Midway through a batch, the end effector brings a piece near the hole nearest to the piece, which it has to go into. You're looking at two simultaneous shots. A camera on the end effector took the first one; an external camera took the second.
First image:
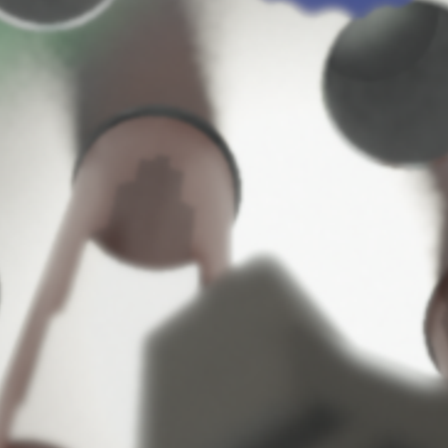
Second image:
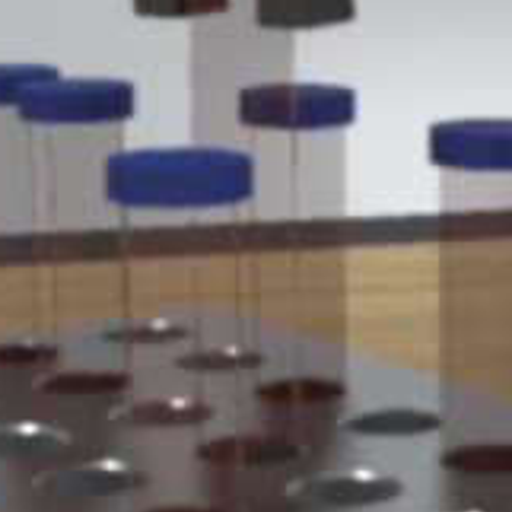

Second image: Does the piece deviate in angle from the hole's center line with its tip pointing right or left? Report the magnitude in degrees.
0°
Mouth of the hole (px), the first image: (156, 189)
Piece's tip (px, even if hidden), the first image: (155, 191)
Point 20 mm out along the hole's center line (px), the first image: (145, 257)
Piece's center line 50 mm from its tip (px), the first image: (115, 413)
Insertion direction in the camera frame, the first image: [0.05, -0.24, 0.97]
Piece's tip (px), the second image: (248, 448)
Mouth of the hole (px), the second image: (249, 449)
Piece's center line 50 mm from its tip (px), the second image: (242, 103)
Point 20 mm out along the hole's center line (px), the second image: (247, 313)
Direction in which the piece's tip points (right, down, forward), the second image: [-0.01, 0.98, 0.20]
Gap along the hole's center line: 0 mm
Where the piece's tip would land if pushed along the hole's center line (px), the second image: (248, 449)
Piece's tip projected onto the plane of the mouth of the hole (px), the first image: (155, 190)
